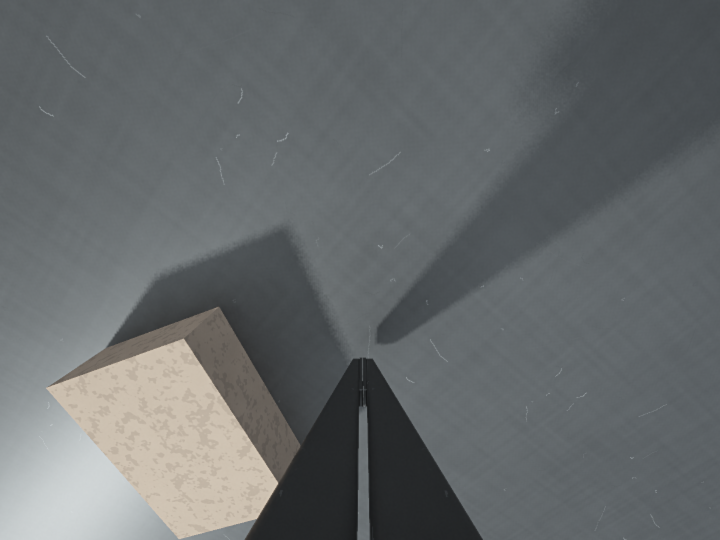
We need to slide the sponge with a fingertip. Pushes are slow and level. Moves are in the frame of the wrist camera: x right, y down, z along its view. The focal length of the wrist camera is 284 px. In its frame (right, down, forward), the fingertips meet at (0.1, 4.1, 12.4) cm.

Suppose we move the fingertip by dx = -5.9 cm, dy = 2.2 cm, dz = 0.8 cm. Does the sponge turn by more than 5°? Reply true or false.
false

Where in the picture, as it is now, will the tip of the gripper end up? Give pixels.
(234, 406)

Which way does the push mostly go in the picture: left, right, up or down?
left

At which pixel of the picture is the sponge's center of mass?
(198, 427)
